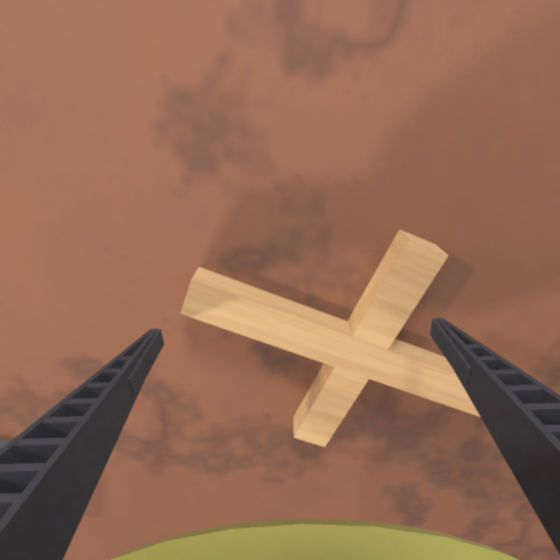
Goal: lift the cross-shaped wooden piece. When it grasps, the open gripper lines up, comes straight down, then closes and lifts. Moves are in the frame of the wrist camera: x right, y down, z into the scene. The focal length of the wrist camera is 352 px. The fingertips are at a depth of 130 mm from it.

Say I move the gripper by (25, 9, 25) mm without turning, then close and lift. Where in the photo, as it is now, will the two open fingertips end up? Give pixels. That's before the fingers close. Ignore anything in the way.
(237, 348) and (463, 340)

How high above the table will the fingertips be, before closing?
5 mm

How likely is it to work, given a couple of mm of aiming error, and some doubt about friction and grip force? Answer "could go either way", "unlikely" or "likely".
likely

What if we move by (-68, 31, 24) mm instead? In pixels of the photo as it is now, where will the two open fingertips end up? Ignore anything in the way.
(27, 398) and (249, 391)

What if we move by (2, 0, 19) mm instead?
(181, 329) and (415, 320)
